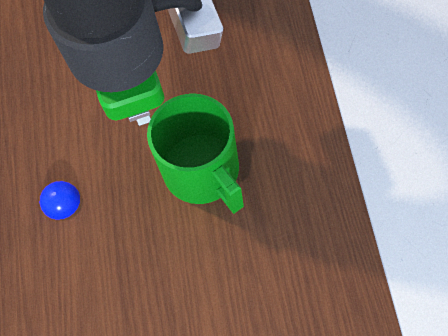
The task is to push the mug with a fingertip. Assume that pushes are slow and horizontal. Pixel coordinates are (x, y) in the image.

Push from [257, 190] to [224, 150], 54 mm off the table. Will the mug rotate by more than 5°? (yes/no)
yes
